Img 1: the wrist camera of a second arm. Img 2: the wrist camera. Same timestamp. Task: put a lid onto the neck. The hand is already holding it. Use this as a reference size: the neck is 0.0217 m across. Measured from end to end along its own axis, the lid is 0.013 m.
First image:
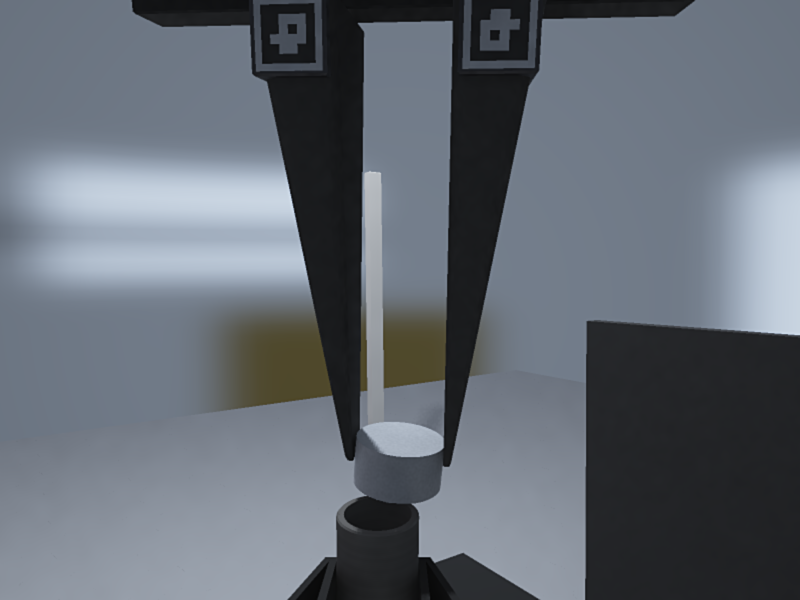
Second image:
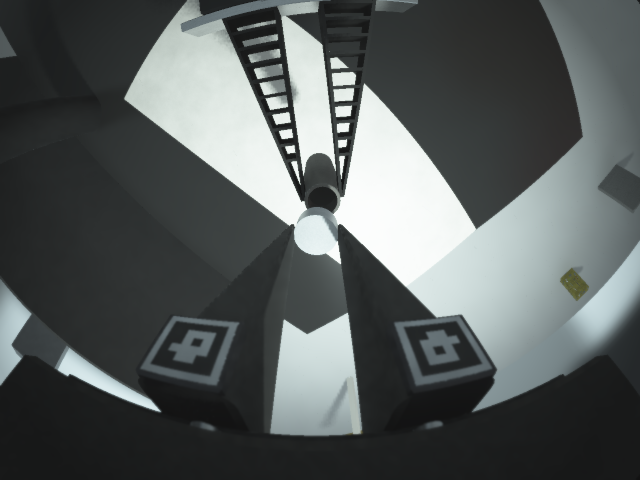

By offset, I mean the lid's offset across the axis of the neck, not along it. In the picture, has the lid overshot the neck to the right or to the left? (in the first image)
It has overshot to the right.
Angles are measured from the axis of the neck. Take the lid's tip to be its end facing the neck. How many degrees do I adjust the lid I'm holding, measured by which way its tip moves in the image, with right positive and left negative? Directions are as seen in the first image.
5°
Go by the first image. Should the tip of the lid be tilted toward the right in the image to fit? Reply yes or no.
yes
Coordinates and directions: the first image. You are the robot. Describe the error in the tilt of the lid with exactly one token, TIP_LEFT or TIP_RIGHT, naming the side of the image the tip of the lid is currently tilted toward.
TIP_LEFT
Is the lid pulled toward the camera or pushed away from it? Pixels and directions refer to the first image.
pushed
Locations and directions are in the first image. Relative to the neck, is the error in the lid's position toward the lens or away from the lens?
Away from the lens
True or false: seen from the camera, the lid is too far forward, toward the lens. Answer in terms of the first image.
False
